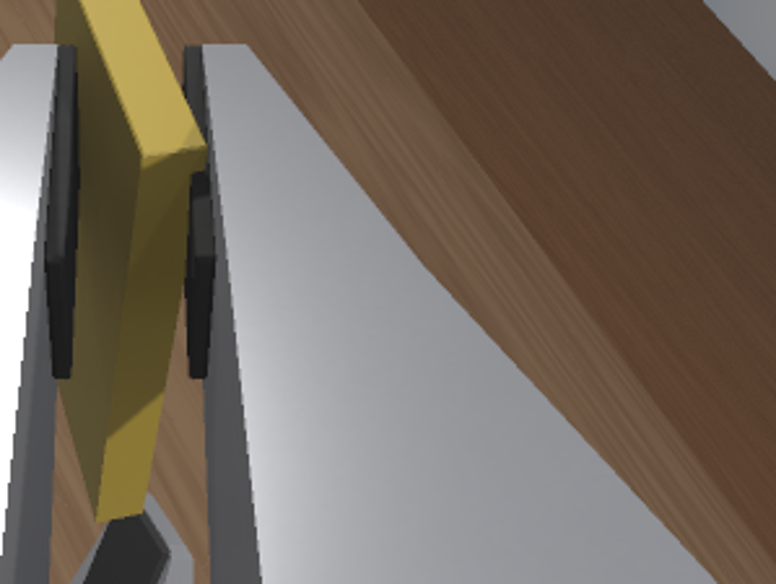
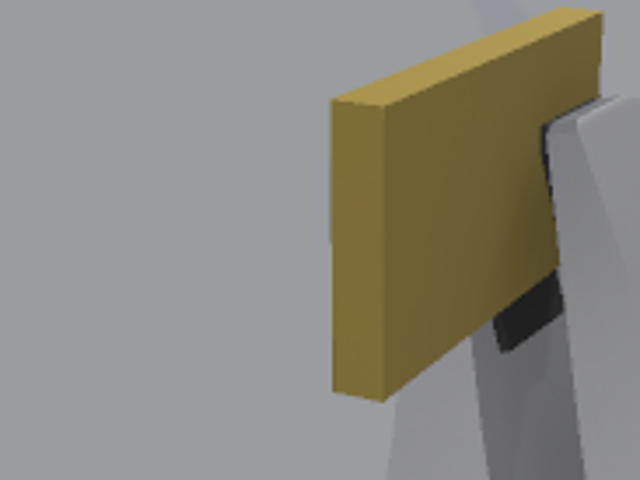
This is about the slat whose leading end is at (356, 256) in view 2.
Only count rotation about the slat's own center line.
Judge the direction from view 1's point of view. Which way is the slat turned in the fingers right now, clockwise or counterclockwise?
counterclockwise

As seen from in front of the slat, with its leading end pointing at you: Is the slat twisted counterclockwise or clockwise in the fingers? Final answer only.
clockwise

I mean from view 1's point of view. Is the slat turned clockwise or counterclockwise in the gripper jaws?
counterclockwise

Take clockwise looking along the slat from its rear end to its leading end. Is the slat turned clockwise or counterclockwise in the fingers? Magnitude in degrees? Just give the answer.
counterclockwise, 16°

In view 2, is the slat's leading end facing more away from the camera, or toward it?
toward
